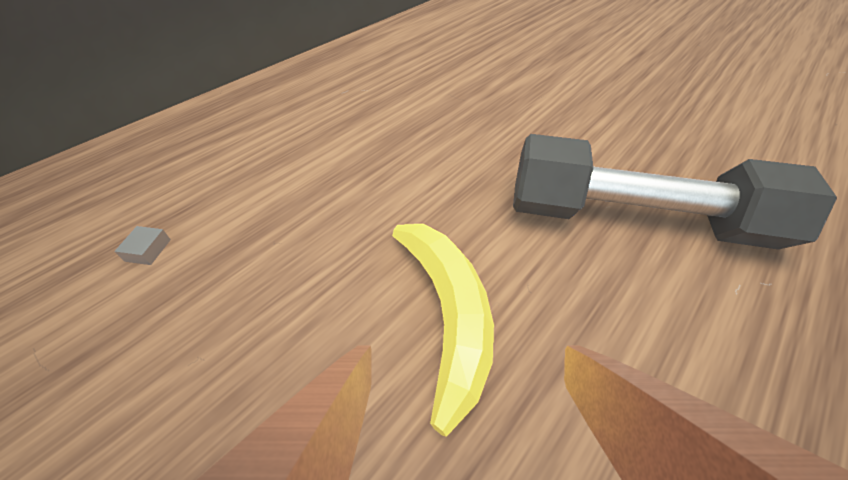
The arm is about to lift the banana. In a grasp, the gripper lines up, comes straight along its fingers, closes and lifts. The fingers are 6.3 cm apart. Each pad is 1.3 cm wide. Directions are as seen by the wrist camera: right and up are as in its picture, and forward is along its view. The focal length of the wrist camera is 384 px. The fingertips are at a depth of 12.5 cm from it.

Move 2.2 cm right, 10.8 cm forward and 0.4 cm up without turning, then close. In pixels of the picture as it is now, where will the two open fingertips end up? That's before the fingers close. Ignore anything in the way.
[431, 299] and [535, 299]

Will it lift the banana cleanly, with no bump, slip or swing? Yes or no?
Yes
